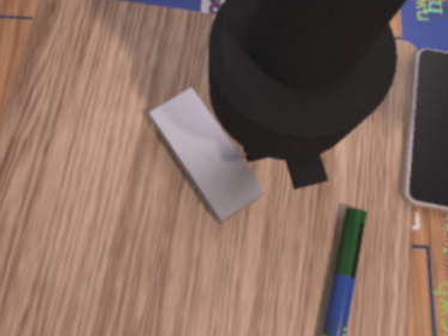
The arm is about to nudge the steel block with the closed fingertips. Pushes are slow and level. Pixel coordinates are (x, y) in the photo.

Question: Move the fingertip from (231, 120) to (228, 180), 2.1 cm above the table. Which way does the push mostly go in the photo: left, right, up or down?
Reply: down

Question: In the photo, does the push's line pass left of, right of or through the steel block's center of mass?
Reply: Right of it

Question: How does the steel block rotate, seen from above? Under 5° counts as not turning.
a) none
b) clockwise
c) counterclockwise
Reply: b
